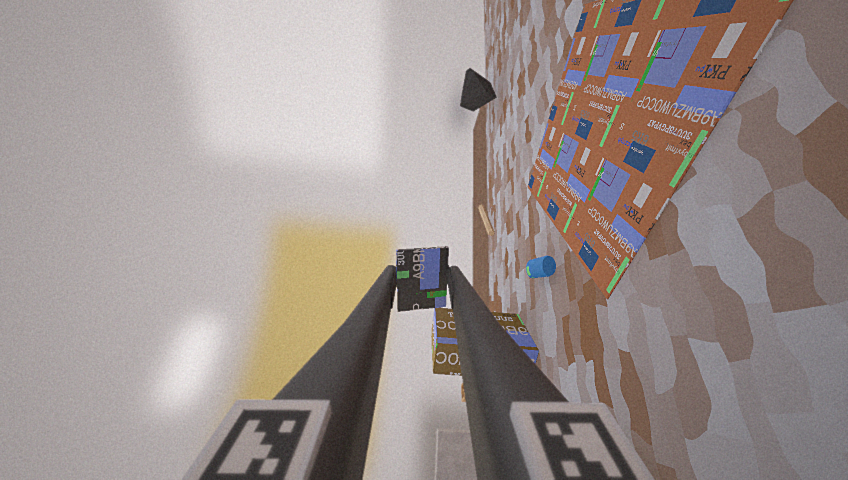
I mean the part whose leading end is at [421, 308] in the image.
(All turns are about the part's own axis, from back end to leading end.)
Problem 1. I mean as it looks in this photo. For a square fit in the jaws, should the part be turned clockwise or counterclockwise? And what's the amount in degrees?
Clockwise, 11°
